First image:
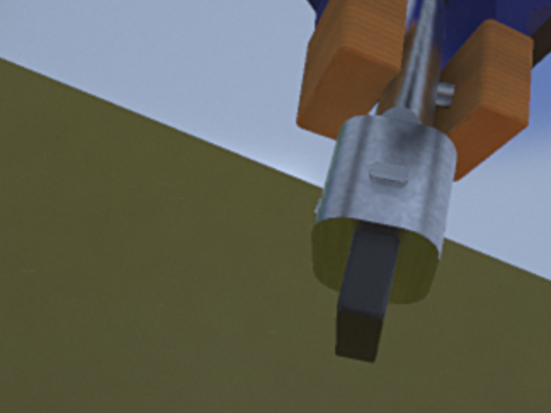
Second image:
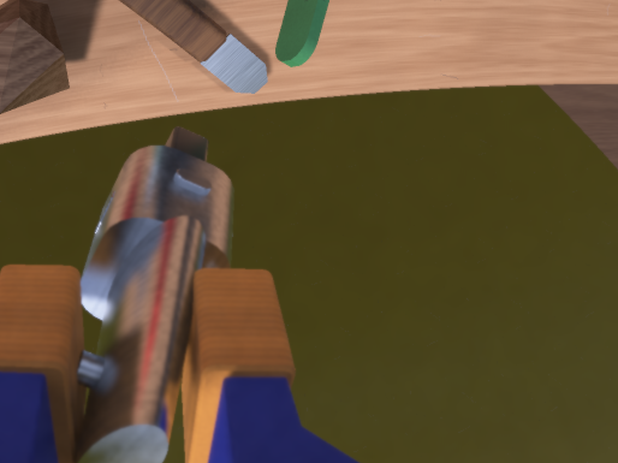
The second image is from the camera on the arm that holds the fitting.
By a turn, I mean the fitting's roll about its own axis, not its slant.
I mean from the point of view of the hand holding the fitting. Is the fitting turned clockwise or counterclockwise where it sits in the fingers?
clockwise

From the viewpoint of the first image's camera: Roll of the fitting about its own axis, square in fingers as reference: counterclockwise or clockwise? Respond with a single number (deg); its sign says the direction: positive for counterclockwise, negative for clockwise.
21

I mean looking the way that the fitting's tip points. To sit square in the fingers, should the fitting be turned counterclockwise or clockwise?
counterclockwise

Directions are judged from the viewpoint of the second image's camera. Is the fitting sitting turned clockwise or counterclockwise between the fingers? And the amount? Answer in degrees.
21 deg clockwise
